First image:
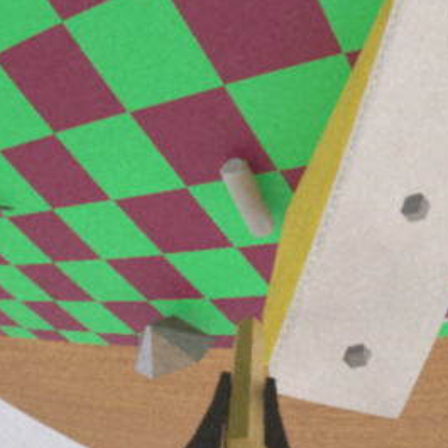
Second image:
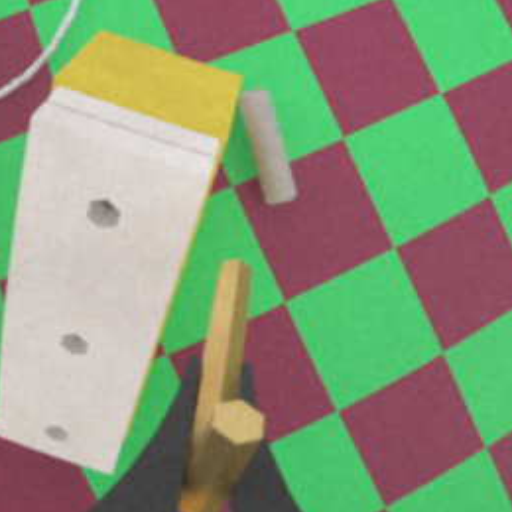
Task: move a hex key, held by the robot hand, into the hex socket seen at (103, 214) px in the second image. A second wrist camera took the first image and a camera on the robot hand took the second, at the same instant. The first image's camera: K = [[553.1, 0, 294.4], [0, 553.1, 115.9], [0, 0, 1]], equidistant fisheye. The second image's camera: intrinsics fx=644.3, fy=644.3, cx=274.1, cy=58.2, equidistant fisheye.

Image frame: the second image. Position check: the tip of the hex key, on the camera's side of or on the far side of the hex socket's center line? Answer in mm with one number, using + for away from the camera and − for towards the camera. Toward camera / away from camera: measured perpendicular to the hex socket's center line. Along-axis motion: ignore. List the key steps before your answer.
The second image: tip at (235, 270), hex socket at (103, 214)
The first image: tip at (249, 328), hex socket at (357, 356)
Let g be the gap along the axis, d the offset away from the second image's camera, and s the offset to the right in the second image
s ≈ 30.8 mm
In the second image it looks -1.3 mm out along the axis: 0.61 g + 0.78 d - 0.14 s = -1.3
In the first image it looks -15.0 mm out along the axis: 0.51 g - 0.7 d - 0.5 s = -15.0
Solving: g = 2.9 mm, d = 1.6 mm
Final answer: 1.6
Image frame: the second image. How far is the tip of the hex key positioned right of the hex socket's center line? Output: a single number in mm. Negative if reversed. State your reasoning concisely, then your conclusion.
Tip at (235, 270), hex socket at (103, 214)
Gap along the axis ≈ 3.0 mm
Pushed straight in, it lands at (236, 262)
Its miss has a component of 142.4 px right
Scale that way ≈ 4.62 px/mm
Offset = 142.4 / 4.62 = 30.8 mm
Final answer: 30.8
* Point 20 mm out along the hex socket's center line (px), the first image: (369, 394)
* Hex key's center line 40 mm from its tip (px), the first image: (244, 416)
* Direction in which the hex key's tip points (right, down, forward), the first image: [-0.05, -0.08, 1.00]
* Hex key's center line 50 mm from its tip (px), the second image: (207, 461)
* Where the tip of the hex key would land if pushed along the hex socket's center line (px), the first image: (249, 323)
